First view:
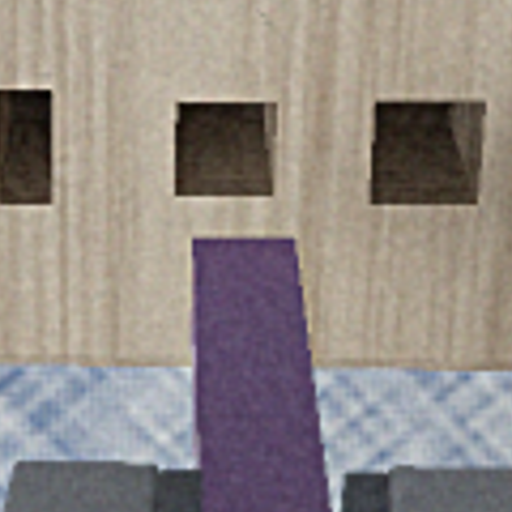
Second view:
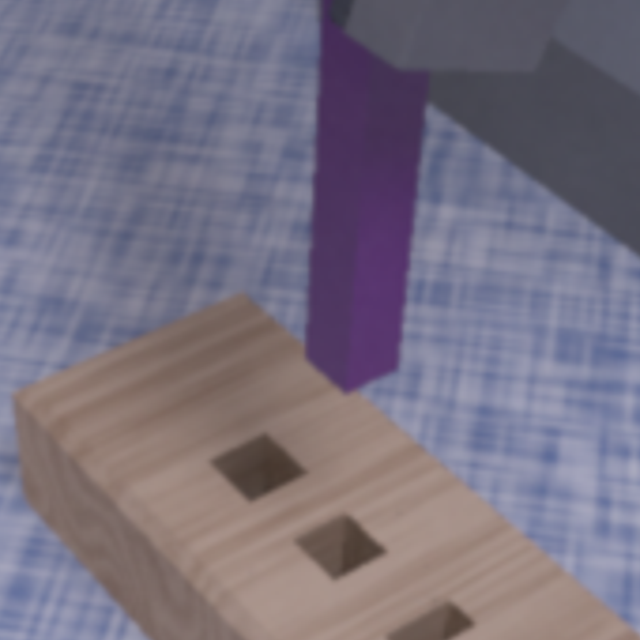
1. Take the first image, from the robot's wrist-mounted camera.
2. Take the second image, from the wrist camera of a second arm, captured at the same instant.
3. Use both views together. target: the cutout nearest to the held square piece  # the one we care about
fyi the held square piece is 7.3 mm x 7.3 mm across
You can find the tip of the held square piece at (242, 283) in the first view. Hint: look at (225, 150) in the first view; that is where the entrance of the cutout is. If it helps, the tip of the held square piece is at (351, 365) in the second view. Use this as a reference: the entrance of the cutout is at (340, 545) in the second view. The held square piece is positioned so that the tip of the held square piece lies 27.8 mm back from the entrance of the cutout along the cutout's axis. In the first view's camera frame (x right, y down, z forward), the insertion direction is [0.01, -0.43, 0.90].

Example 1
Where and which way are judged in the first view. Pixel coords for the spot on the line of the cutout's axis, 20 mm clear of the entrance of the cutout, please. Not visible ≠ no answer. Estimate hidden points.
(232, 242)

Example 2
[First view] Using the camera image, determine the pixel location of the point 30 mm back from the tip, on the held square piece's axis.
(256, 480)

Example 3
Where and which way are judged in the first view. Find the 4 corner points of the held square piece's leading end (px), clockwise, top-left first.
(192, 235), (295, 236), (291, 330), (190, 328)

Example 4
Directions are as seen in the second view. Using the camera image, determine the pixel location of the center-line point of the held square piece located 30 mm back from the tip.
(370, 123)

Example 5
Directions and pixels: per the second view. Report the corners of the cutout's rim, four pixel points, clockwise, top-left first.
(291, 539), (346, 510), (389, 550), (334, 580)

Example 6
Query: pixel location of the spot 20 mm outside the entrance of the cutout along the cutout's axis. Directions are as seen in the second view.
(349, 421)

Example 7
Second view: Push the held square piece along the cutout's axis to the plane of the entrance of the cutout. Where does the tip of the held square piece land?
(337, 543)

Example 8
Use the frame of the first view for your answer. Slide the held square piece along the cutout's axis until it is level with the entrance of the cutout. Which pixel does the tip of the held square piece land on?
(230, 150)

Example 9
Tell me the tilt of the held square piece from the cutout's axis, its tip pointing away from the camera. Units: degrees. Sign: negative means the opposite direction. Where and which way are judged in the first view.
0

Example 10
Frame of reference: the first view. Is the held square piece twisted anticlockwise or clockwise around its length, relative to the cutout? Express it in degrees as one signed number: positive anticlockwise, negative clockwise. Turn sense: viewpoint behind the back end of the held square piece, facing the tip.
0

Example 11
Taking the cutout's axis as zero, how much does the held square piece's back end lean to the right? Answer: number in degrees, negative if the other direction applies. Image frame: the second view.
0

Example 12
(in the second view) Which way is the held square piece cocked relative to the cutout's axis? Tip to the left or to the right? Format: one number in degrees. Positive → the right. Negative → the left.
0
